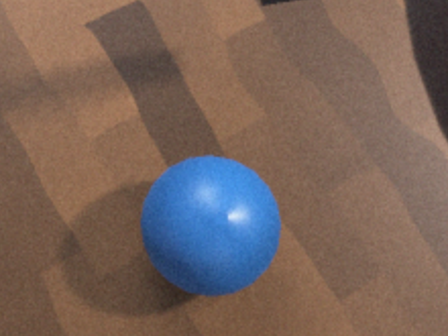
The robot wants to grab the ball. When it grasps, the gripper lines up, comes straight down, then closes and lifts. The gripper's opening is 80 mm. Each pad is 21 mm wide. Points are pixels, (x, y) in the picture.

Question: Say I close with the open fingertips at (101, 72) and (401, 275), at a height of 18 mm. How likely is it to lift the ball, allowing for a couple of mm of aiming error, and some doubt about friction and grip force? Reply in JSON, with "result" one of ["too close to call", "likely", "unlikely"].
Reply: {"result": "too close to call"}
